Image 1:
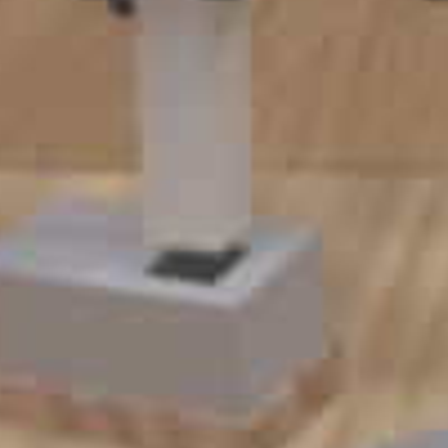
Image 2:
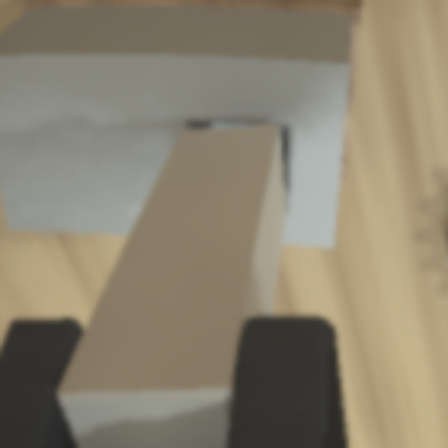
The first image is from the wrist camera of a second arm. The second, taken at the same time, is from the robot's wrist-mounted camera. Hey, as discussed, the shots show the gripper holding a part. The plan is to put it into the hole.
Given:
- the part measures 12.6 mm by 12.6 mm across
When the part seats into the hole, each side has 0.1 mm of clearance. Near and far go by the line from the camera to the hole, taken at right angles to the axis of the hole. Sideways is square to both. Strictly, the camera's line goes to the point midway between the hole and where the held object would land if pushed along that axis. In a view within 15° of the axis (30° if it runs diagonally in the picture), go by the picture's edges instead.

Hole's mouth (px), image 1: (196, 261)
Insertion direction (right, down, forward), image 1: [0.12, 0.88, 0.45]
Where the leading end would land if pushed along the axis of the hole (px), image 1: (201, 256)
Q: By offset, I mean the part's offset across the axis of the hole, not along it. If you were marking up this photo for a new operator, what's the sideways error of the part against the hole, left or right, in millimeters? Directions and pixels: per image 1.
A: Right, 0.8 mm
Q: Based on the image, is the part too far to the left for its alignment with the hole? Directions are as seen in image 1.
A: No
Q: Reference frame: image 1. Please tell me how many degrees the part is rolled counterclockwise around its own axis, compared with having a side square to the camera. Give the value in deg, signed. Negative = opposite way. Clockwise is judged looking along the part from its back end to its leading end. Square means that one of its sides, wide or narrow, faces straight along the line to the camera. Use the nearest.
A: -24
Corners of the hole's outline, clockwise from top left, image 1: (140, 273), (181, 239), (251, 248), (211, 283)
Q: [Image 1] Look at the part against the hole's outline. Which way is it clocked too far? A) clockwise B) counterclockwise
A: B
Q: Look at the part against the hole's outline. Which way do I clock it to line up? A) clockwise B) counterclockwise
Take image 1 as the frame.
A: A
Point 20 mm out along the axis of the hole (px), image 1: (181, 141)
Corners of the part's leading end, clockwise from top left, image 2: (186, 132), (276, 126), (282, 208), (196, 213)
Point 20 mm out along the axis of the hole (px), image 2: (214, 255)
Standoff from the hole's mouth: 3.4 mm
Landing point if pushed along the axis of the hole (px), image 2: (239, 158)
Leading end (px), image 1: (198, 236)
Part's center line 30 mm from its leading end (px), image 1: (193, 47)
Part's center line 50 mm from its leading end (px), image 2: (163, 434)
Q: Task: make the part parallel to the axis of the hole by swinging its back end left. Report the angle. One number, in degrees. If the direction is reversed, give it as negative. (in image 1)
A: 5
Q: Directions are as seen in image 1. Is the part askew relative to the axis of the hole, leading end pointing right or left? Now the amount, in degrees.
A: Left, 5°
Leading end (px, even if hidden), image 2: (235, 170)
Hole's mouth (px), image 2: (239, 167)
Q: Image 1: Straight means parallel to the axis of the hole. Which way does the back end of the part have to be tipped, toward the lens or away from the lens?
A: Toward the lens
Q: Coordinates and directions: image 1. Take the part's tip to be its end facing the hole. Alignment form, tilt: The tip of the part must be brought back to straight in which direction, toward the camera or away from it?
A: The tip must be brought back 5° away from the camera.
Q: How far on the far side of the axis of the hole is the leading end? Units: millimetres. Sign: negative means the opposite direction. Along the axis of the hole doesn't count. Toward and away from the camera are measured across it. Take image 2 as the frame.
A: -1.5
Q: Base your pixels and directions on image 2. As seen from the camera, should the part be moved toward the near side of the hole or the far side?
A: far
